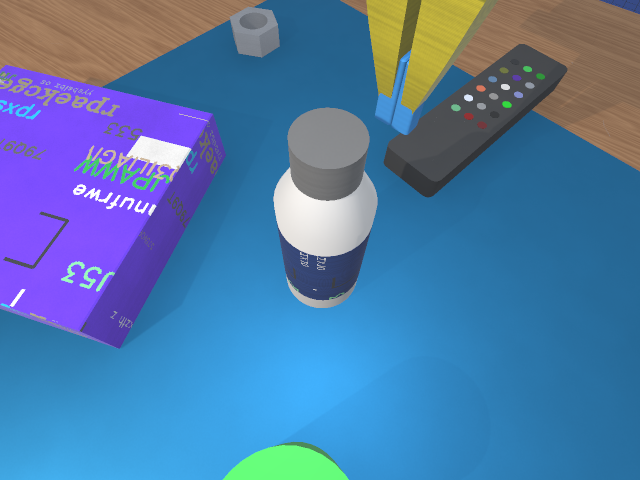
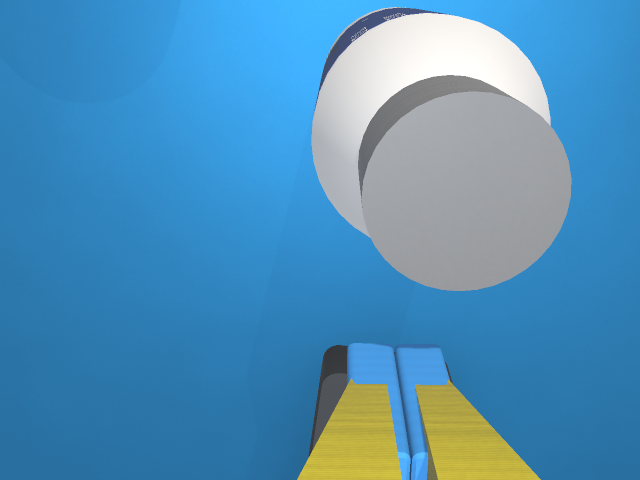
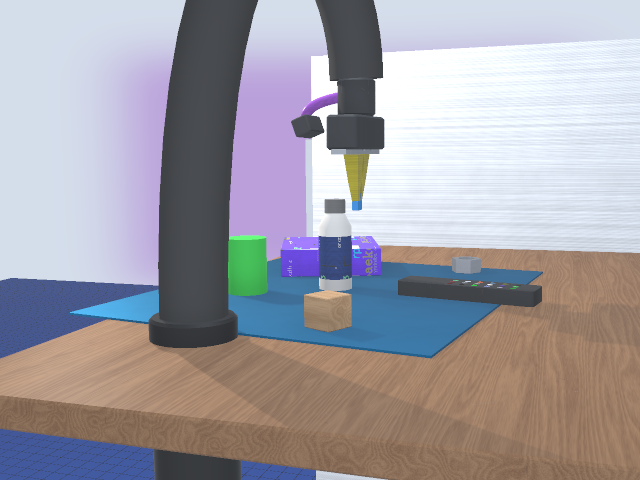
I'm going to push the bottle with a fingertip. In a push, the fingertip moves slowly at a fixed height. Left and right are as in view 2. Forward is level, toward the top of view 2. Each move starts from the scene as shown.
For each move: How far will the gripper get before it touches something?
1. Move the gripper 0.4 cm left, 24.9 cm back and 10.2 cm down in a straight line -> About 23.6 cm
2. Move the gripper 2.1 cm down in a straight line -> All the way
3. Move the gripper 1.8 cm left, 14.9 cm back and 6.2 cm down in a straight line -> All the way
